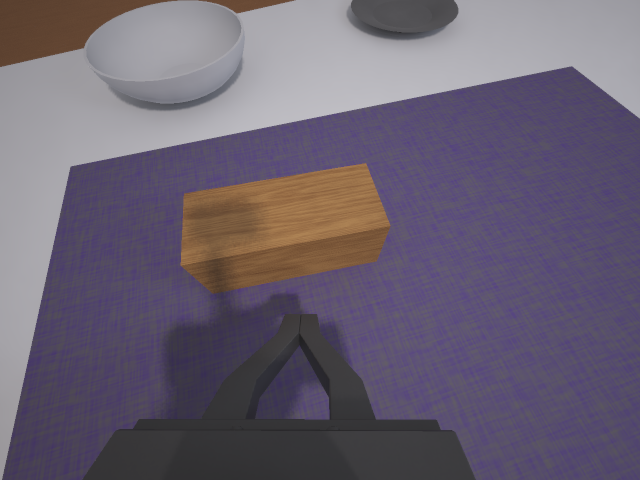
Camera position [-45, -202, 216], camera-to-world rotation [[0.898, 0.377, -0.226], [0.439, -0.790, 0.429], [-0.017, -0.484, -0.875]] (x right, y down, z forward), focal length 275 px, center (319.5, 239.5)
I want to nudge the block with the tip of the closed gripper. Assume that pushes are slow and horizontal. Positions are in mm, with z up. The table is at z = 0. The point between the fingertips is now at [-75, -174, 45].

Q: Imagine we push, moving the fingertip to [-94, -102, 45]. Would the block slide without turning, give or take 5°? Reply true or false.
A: false
